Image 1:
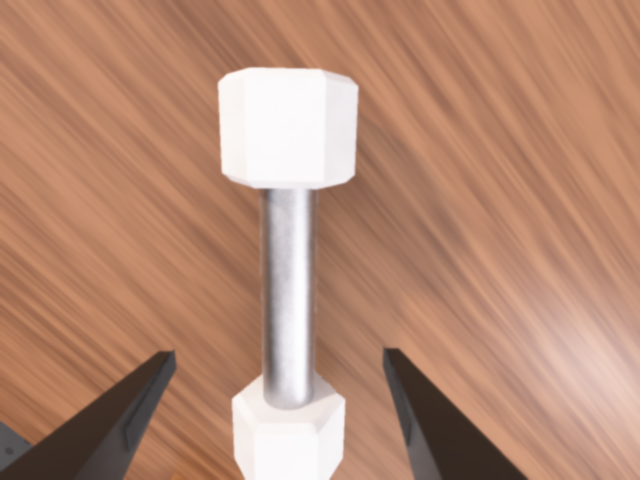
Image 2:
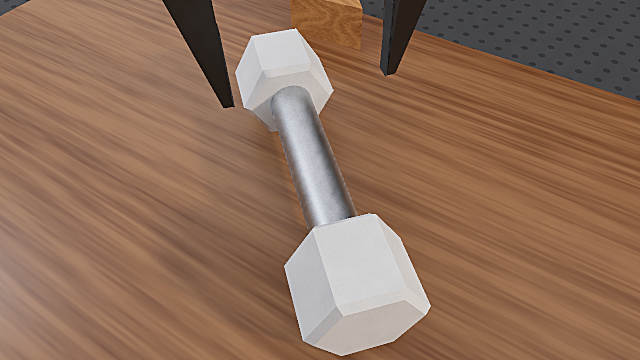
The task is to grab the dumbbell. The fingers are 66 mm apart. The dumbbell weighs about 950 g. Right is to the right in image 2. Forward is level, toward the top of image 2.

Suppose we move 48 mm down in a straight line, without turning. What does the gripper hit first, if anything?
Nothing
